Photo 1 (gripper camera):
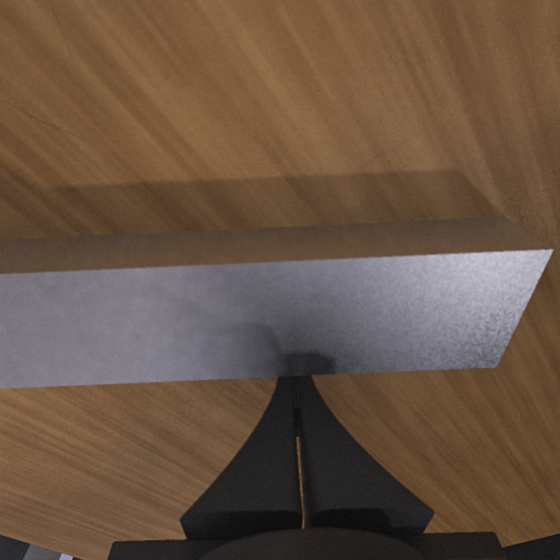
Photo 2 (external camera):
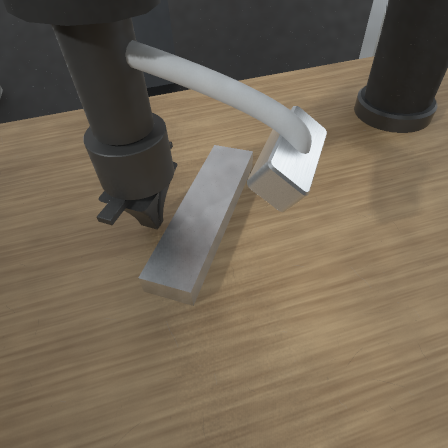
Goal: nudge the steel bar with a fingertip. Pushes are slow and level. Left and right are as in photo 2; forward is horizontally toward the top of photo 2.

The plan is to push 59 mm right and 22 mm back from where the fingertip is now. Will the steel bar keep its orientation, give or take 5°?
No.
